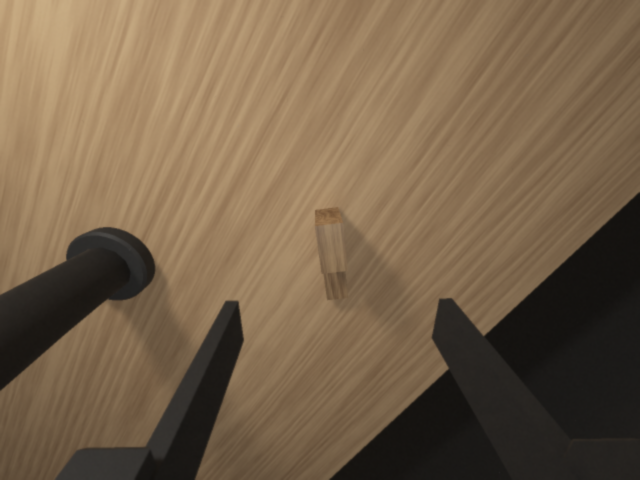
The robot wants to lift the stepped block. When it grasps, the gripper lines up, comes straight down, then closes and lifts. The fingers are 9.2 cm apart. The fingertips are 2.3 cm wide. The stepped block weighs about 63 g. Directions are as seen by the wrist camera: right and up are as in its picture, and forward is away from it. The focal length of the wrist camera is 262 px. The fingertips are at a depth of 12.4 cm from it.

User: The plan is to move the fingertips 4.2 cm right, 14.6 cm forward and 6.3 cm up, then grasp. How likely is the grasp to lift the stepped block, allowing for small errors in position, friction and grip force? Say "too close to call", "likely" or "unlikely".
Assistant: unlikely
